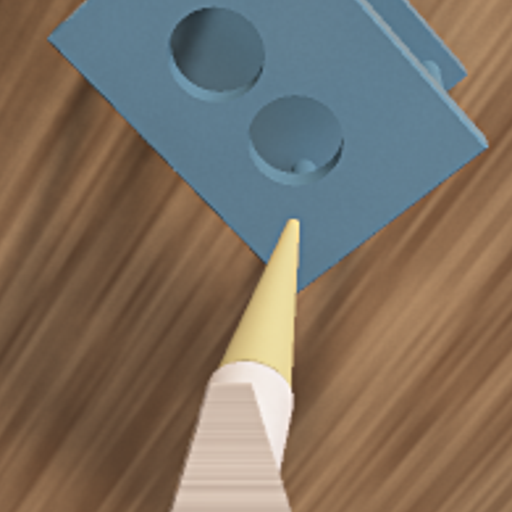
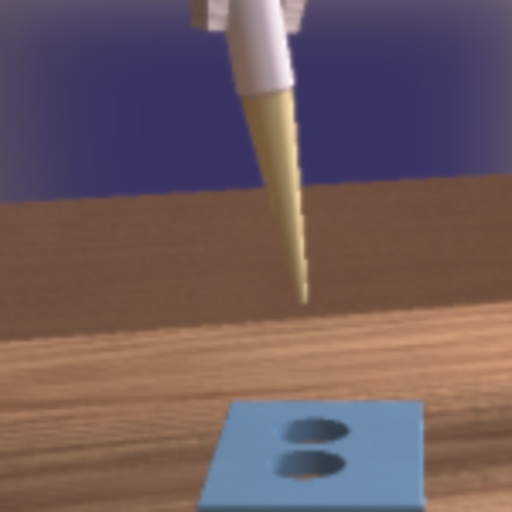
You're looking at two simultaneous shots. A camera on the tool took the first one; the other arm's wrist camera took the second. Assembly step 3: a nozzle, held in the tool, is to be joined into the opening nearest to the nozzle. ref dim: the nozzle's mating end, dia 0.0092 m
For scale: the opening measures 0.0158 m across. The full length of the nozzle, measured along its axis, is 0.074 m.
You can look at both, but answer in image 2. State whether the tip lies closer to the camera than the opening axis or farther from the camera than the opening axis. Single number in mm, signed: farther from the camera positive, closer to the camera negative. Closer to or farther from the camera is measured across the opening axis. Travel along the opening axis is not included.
-0.6
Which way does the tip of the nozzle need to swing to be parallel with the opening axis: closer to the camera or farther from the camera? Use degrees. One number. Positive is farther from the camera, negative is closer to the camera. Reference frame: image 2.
0
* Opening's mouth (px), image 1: (295, 141)
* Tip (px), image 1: (293, 224)
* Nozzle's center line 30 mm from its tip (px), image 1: (261, 350)
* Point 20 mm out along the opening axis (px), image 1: (291, 189)
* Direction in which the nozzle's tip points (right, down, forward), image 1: [0.17, -0.50, 0.85]
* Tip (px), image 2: (302, 302)
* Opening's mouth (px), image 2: (306, 464)
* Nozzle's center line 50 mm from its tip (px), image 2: (253, 23)
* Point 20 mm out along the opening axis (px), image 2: (302, 366)
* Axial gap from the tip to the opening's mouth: 32.6 mm
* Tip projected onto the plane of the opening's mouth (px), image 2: (308, 465)
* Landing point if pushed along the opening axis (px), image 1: (299, 141)
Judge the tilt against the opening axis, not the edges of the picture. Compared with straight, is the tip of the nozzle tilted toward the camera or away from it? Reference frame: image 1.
The tip is tilted 6° toward the camera.
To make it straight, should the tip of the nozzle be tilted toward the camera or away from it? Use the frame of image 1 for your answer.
The tip should be tilted 6° away from the camera.
